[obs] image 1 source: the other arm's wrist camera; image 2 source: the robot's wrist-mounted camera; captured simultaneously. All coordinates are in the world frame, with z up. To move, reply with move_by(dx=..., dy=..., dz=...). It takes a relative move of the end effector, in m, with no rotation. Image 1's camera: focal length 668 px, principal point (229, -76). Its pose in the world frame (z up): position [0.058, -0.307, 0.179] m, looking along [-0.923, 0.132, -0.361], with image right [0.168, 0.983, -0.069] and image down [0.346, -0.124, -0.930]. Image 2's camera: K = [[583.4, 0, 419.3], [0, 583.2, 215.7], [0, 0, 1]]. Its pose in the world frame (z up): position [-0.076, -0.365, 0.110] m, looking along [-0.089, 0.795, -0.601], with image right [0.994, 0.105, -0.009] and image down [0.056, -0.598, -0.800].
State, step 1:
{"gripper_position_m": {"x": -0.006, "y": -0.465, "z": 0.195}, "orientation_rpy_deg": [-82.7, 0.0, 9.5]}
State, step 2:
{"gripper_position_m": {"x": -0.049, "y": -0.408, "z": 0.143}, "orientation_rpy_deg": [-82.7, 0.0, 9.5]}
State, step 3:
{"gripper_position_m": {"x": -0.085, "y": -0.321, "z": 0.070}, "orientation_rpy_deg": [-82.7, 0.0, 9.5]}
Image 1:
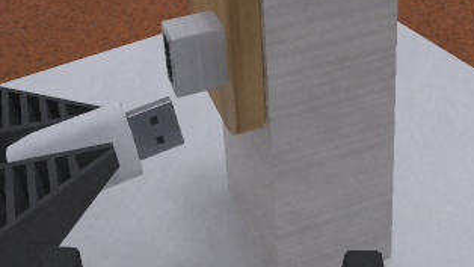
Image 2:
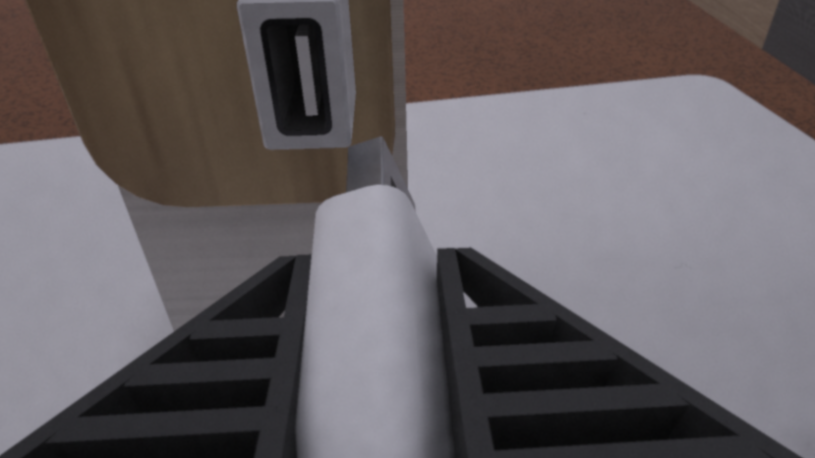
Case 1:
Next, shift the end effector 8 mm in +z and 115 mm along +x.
move_by(dx=0.115, dy=0.000, dz=0.008)

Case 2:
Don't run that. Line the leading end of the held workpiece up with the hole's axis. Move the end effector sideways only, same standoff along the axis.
move_by(dx=-0.009, dy=-0.001, dz=0.012)

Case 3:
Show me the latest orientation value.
[-82.7, 0.0, 9.5]
